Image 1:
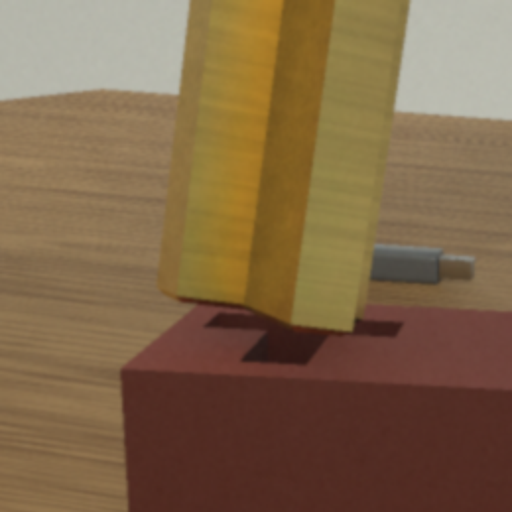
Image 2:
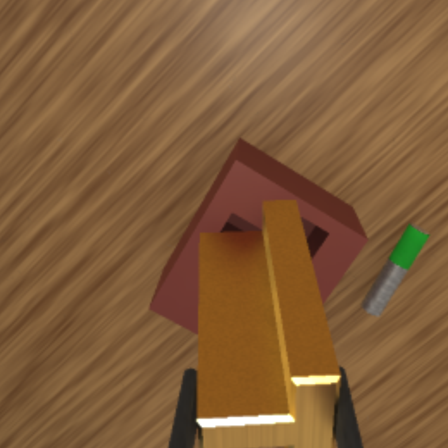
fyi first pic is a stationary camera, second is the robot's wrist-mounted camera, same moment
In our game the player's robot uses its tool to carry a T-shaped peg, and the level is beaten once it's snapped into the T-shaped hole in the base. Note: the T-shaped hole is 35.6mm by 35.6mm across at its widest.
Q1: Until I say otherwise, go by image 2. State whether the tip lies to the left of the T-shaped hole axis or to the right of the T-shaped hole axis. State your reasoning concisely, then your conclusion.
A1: Tip at (247, 242), T-shaped hole at (264, 248)
Gap along the axis ≈ 5.3 mm
Pushed straight in, it lands at (248, 238)
Its miss has a component of 17.0 px to the left
Scale that way ≈ 2.64 px/mm
Offset = 17.0 / 2.64 = 6.4 mm
Answer: left

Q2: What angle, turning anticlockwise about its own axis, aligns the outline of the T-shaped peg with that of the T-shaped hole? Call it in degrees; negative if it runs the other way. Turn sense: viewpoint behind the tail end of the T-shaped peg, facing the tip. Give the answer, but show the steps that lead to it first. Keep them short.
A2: Across its tip, its midline runs from (203, 244) to (291, 241)
Matched to the T-shaped hole, that would run from (209, 223) to (284, 261)
So it's rolled about 32° anticlockwise
Answer: -32

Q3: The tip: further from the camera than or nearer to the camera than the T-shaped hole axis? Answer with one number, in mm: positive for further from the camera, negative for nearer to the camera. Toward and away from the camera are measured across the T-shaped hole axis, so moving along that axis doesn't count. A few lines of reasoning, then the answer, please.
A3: Image 2: tip at (247, 242), T-shaped hole at (264, 248)
Image 1: tip at (283, 319), T-shaped hole at (293, 338)
Let g be the gap along the axis, d the offset away from image 2's camera, and s the offset to the right in image 2
s ≈ -6.5 mm
In image 2 it looks -2.2 mm out along the axis: 0.33 g + 0.94 d + 0.04 s = -2.2
In image 1 it looks 3.4 mm out along the axis: 0.97 g + 0.08 d + 0.22 s = 3.4
Solving: g = 5.3 mm, d = -3.9 mm
Answer: -3.9

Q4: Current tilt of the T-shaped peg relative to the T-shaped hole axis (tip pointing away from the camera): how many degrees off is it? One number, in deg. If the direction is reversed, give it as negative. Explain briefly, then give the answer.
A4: Tip at (247, 242)
50 mm back along its center line: (256, 322)
If it were straight, that would be at (244, 295)
The difference has a component of 27.3 px further from the camera
At about 2.98 px/mm, that's 27.3 / 2.98 = 9.2 mm
Its tail end leans asin(9.2 / 50) = 11° that way, so its tip points nearer to the camera
Answer: -11

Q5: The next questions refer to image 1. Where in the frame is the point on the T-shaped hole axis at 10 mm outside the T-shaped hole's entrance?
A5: (292, 283)

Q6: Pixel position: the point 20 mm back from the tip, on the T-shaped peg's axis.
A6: (299, 202)

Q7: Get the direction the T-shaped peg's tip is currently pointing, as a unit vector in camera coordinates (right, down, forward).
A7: [-0.17, 0.96, 0.22]

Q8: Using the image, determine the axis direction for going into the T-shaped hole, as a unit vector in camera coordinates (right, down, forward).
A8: [-0.04, 0.93, 0.36]

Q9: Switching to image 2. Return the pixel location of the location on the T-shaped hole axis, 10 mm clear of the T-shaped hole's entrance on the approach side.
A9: (265, 257)

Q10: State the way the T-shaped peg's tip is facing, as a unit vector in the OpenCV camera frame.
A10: [-0.09, -0.57, 0.81]

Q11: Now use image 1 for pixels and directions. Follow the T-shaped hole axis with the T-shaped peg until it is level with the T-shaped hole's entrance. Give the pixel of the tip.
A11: (283, 348)

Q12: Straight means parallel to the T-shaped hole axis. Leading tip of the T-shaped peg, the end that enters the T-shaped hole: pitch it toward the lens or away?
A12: Away

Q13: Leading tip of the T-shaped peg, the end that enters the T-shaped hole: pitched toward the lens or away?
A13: Toward the lens

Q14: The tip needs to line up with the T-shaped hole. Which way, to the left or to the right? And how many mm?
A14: 1.7 mm right
